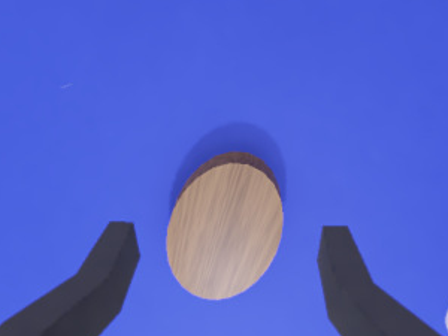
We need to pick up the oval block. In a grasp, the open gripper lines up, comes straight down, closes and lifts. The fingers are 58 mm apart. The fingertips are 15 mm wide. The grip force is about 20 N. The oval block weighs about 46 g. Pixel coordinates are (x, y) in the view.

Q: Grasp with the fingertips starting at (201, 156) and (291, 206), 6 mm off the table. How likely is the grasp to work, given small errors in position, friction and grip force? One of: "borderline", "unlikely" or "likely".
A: borderline
